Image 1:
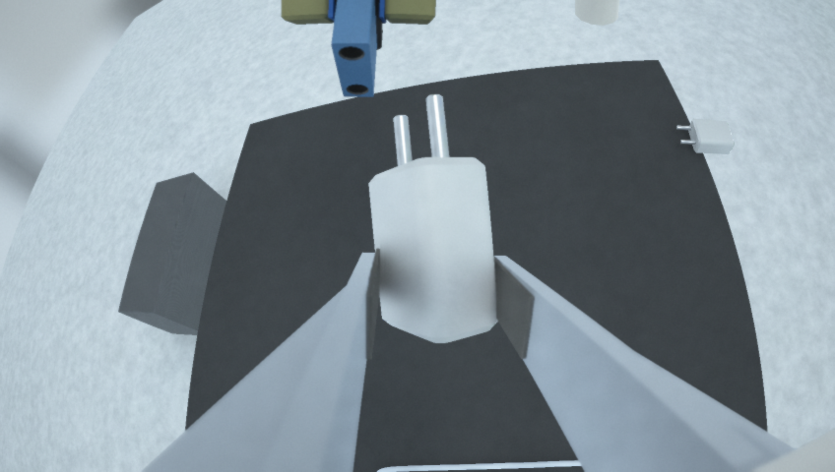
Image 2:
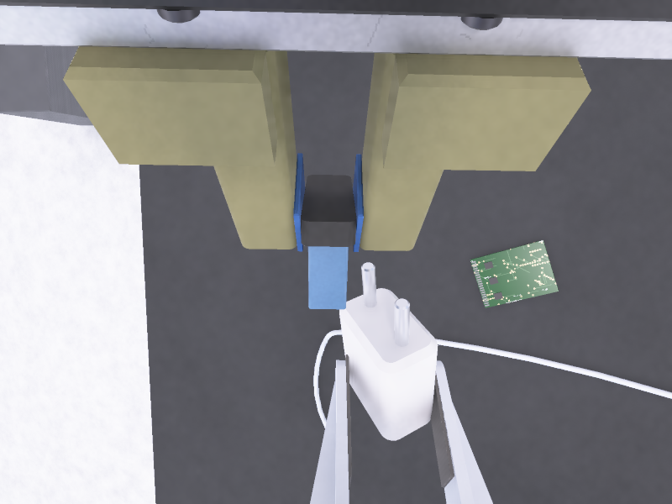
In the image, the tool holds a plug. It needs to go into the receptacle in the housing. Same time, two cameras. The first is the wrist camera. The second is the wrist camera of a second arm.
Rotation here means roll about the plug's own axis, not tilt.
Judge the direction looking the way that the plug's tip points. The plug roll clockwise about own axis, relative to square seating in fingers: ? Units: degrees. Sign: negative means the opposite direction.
26
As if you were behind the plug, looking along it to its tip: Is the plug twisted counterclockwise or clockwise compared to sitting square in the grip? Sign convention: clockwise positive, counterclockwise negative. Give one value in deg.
26
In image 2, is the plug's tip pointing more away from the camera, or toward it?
Toward
